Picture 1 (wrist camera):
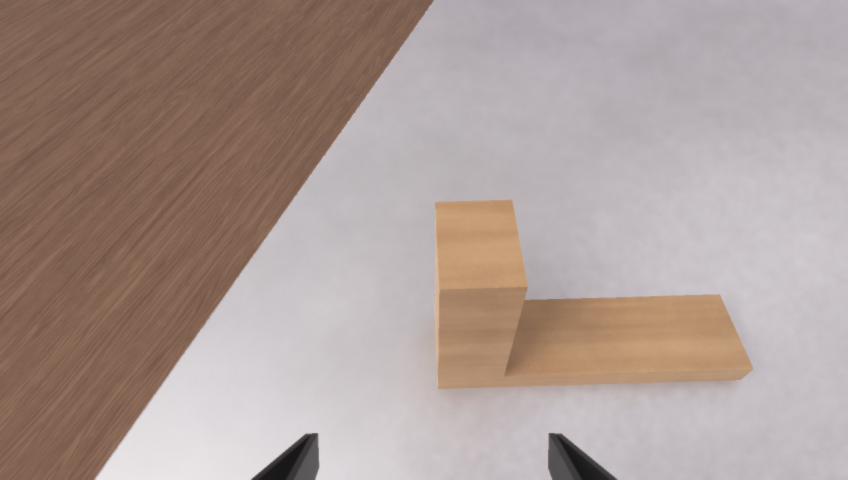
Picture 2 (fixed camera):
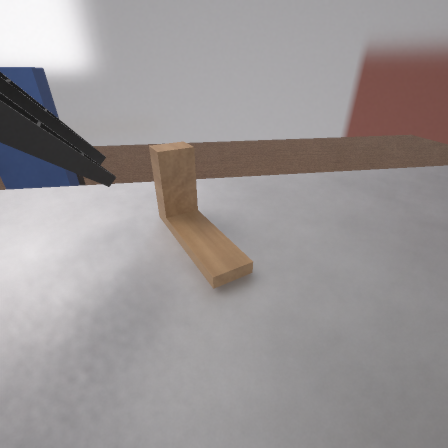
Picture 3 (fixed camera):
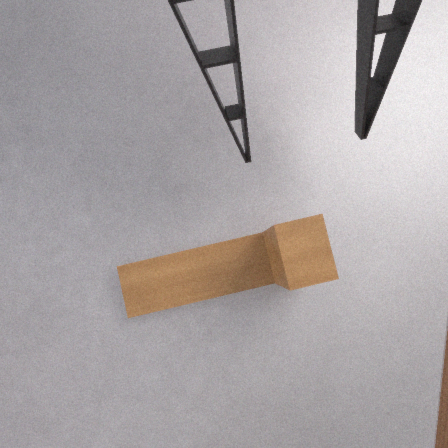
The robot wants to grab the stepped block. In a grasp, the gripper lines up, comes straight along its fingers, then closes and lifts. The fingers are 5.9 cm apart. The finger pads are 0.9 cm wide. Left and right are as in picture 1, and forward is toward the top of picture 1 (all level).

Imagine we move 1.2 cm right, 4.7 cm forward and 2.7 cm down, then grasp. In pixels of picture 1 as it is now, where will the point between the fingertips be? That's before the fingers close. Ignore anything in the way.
[465, 333]

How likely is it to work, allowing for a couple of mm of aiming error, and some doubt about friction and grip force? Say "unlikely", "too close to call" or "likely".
likely

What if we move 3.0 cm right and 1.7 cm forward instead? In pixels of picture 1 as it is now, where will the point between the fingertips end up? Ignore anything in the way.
[541, 384]

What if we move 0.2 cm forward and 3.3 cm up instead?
[432, 394]

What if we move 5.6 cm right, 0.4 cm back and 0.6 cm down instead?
[649, 470]

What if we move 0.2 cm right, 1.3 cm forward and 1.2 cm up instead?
[438, 381]

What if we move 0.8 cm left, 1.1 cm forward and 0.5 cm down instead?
[403, 413]

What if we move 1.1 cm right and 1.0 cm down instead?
[472, 460]

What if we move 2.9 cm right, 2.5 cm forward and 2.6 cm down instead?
[520, 393]

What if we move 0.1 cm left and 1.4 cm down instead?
[428, 464]
